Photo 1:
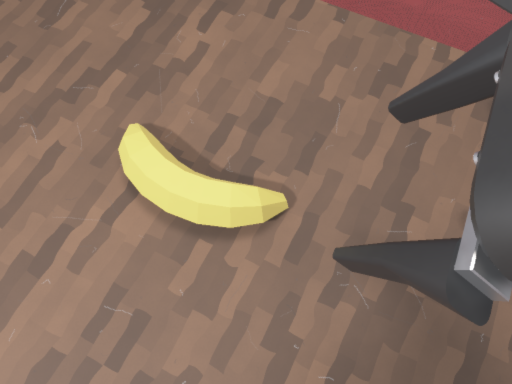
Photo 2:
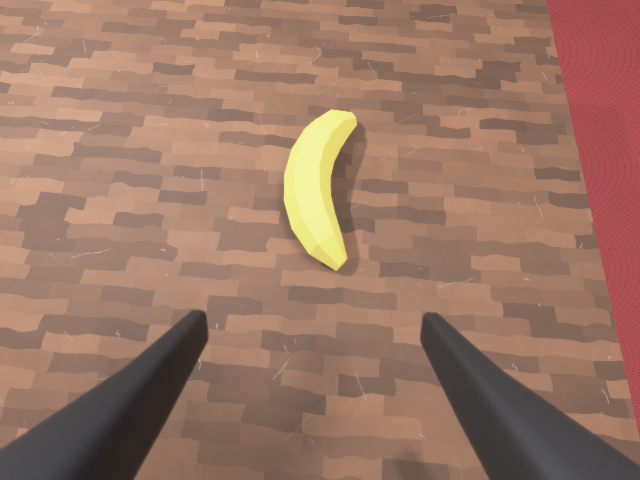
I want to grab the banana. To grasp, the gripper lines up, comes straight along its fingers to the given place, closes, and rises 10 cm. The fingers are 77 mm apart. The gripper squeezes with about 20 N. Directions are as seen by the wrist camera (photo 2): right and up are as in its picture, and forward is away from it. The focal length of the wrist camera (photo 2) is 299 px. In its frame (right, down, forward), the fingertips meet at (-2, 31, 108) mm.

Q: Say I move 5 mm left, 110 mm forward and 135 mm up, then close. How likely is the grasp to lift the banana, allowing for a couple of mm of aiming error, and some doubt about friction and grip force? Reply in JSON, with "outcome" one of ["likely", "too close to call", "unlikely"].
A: {"outcome": "unlikely"}

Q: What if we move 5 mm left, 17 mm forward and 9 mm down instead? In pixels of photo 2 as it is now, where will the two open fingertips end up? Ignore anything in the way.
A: (210, 336) and (394, 337)
